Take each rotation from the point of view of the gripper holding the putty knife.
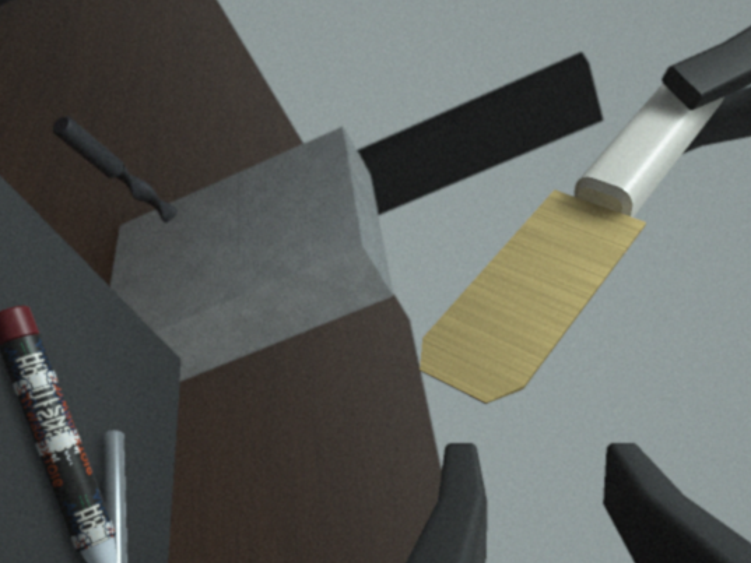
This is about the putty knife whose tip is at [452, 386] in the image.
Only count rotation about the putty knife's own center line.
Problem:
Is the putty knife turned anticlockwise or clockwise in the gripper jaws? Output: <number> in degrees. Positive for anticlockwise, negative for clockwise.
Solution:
-18
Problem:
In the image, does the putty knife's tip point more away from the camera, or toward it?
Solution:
toward
